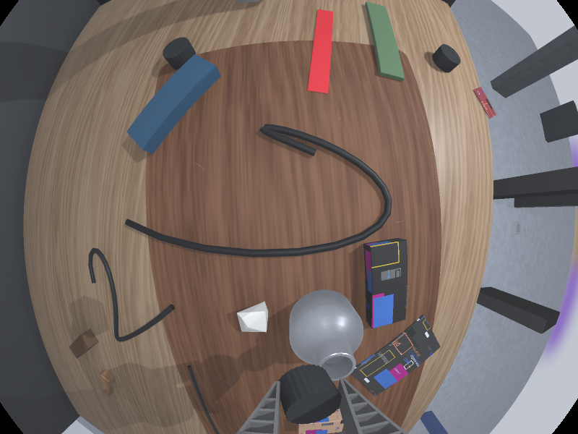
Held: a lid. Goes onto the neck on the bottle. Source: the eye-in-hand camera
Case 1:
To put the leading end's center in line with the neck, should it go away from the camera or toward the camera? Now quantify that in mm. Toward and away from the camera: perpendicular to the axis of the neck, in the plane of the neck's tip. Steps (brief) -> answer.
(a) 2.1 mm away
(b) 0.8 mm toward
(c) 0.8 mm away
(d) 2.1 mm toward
Leading end at (302, 382), neck at (336, 368)
Gap along the axis ≈ 5.0 mm
Pushed straight on, it lands at (302, 377)
Its miss has a component of 2.3 px away from the camera
Scale that way ≈ 1.11 px/mm
Offset = 2.3 / 1.11 = 2.1 mm
So: d

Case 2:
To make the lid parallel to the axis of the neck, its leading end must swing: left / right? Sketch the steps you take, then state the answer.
Leading end at (302, 382)
20 mm back along its center line: (313, 406)
If it were straight, that would be at (304, 406)
The difference has a component of 8.9 px right
At about 1.96 px/mm, that's 8.9 / 1.96 = 4.5 mm
Its back end leans asin(4.5 / 20) = 13° that way, so its leading end points left
So: right

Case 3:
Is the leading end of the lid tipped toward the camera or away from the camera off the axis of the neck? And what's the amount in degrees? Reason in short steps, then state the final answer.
If it were straight, the lid would be seen about 45° from end-on
It's seen about 50° from end-on
Its back end leans 50 - 45 = 5° away from the camera, so its leading end points toward the camera
So: toward, 5°

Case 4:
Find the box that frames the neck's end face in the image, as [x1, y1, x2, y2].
[317, 353, 355, 380]

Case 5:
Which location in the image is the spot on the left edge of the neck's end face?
(318, 371)

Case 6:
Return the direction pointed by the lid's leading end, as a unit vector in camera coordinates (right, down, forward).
[-0.23, -0.05, 0.97]

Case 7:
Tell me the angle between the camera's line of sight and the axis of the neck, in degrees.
43°

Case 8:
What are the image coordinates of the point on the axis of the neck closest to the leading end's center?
(338, 373)
